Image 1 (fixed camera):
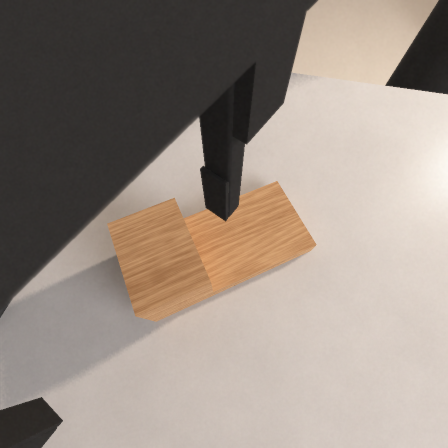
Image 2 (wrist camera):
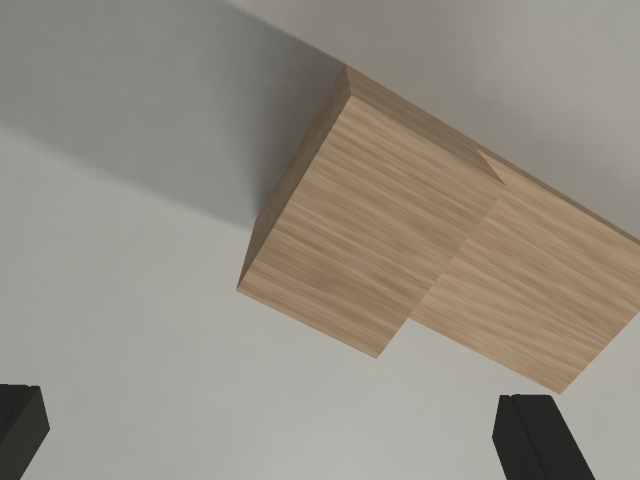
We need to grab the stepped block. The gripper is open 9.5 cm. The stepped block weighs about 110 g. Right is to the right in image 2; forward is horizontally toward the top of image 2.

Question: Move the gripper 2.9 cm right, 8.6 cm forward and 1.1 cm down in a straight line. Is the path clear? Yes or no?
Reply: Yes
